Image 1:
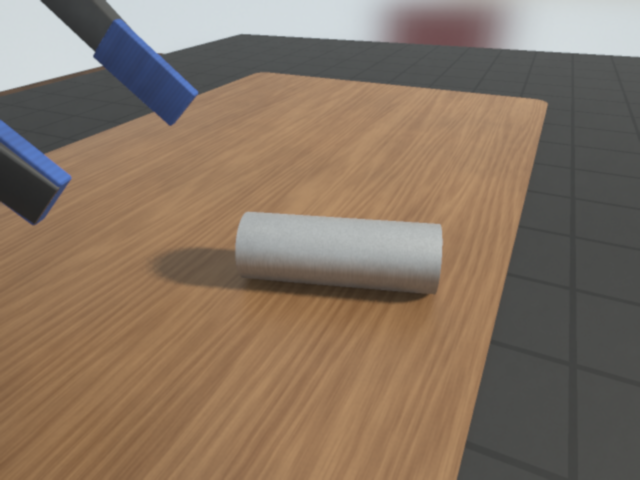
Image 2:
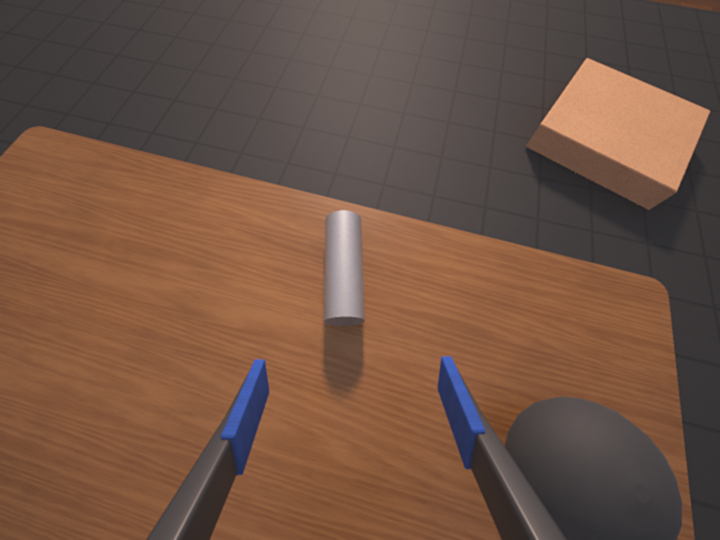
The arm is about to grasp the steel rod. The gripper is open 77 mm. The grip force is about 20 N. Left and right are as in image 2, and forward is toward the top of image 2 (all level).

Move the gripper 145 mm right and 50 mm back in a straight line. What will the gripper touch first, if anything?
The ball
